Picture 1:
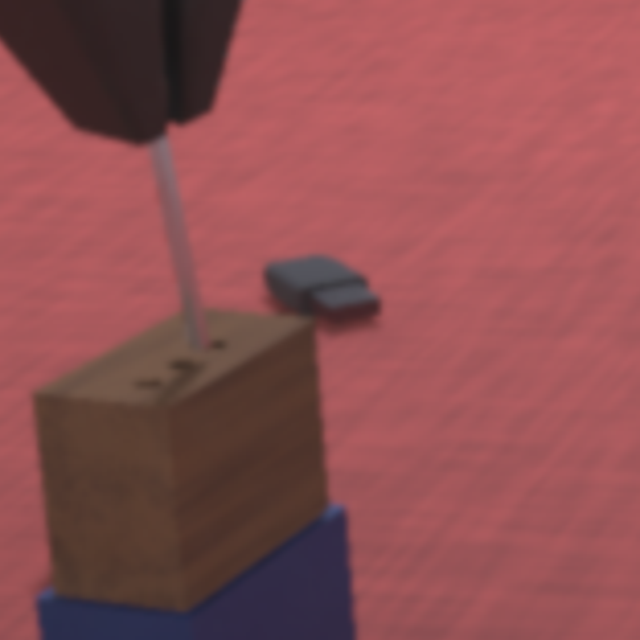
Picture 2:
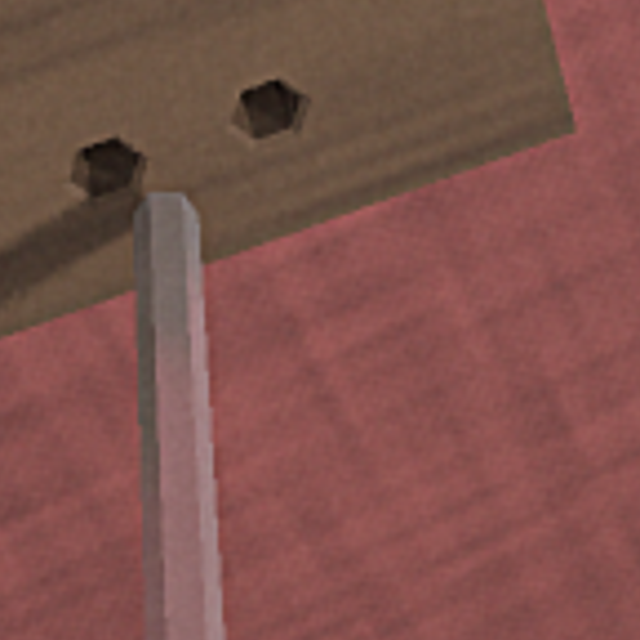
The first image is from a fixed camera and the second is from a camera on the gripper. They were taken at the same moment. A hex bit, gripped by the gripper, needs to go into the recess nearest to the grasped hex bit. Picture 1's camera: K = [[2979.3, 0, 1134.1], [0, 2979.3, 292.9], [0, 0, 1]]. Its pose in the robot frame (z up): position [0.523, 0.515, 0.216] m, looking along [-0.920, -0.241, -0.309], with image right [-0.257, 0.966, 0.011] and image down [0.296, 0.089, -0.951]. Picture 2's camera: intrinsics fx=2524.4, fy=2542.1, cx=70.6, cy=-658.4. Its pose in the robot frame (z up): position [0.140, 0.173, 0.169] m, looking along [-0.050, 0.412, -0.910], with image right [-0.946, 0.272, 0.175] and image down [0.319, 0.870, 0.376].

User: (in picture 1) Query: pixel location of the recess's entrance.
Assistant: (181, 363)
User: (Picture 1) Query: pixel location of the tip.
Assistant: (200, 346)
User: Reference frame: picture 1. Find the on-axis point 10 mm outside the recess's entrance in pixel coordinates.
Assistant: (175, 301)
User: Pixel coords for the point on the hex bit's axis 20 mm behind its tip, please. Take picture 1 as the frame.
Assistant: (175, 229)
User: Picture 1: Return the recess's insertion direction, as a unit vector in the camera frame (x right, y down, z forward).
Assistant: [-0.01, 0.95, 0.31]
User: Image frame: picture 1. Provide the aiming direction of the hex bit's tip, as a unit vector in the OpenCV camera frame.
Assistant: [0.03, 0.88, 0.47]
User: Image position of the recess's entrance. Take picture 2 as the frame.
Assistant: (105, 172)
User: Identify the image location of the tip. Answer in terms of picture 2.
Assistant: (165, 212)
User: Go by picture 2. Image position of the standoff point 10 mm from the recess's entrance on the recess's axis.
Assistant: (143, 309)
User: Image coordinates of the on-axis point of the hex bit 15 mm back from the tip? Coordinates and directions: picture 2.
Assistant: (176, 447)
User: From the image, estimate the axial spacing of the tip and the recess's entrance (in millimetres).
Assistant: 2.2
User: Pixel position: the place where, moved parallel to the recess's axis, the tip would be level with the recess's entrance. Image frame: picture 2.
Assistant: (156, 184)
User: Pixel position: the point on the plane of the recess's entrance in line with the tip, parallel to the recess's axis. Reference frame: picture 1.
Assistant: (201, 360)
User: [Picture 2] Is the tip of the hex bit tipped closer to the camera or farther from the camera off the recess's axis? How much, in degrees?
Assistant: 1° closer
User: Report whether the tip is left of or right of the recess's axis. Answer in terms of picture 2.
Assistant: right
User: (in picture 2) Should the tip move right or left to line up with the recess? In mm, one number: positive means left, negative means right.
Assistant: +2.4
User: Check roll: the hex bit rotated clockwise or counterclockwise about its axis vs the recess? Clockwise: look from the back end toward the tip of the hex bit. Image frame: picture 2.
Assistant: clockwise
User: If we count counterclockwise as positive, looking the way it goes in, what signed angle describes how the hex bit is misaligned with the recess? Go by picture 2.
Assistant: -16°
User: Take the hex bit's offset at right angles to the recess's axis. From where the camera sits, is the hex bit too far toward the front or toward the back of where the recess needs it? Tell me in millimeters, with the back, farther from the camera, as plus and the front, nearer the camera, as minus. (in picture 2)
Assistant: +1.8 mm
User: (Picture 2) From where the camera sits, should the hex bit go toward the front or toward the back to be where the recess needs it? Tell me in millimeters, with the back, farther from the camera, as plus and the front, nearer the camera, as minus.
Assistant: -1.8 mm
